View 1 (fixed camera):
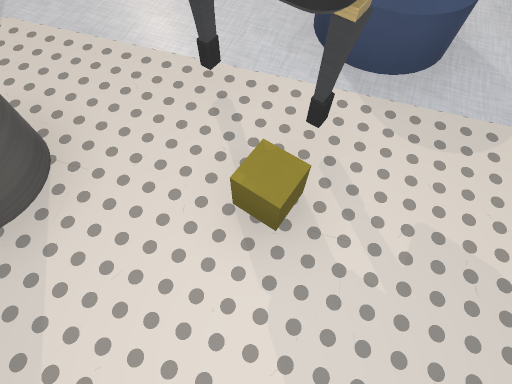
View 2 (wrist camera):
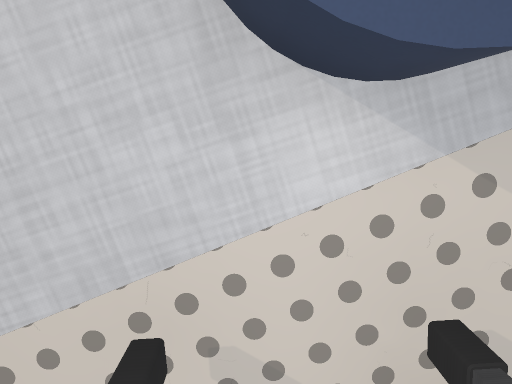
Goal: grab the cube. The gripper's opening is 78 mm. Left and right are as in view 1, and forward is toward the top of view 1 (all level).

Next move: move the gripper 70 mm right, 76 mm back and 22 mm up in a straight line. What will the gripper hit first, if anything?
Nothing
